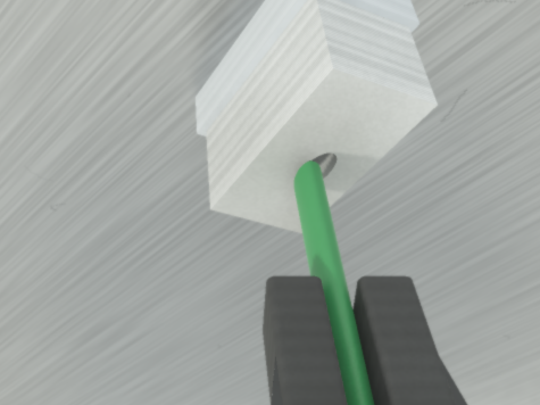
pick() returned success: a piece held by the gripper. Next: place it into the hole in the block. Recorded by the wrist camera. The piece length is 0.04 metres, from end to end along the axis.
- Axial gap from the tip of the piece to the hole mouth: 2 mm
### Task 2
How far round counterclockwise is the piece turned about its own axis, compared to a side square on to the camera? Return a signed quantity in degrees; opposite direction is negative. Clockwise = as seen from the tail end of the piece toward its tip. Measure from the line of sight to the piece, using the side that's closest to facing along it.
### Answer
-13.4
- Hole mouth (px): [314, 171]
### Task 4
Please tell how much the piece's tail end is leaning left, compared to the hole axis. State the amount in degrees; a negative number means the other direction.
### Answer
-1.5
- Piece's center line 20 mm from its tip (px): [330, 291]
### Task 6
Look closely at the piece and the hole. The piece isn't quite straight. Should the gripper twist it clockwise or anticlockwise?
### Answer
clockwise
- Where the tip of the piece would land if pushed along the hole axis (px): [305, 168]
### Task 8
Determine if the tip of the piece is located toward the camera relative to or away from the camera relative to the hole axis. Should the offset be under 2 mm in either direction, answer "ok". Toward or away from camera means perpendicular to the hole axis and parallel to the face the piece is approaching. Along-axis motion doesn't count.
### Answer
ok
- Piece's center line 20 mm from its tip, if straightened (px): [326, 290]
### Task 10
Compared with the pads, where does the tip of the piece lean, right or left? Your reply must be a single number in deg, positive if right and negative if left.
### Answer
-3.0
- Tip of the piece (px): [307, 177]
